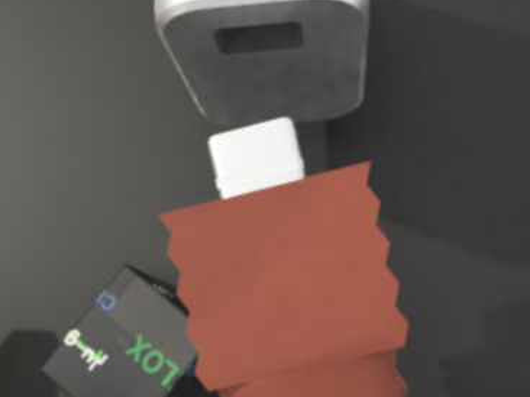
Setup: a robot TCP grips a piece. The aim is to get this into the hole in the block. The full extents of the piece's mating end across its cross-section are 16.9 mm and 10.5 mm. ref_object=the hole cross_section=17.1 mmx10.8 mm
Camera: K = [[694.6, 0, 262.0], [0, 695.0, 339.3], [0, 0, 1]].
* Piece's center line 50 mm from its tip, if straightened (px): (260, 388)
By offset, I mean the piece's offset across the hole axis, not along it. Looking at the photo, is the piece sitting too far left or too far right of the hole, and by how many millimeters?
Too far left, 2.3 mm
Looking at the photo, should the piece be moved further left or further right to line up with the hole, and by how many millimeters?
Further right, 2.3 mm
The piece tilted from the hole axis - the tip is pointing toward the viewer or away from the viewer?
Toward
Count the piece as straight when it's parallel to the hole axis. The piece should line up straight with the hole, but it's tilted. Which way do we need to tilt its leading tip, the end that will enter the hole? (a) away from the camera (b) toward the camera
a
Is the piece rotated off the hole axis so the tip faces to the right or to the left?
Left
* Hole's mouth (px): (259, 38)
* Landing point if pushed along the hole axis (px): (247, 44)
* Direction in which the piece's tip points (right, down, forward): [-0.23, -0.97, 0.00]
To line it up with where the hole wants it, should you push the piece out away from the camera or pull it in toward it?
Pull in
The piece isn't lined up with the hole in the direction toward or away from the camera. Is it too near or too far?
Too far
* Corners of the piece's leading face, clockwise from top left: (207, 137), (289, 116), (291, 130), (215, 150)
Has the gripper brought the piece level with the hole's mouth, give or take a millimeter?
No
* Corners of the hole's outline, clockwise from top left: (210, 29), (301, 20), (304, 47), (220, 55)
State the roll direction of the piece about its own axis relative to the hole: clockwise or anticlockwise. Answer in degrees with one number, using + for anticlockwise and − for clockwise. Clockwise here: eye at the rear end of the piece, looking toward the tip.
-1.6
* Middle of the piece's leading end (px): (251, 134)
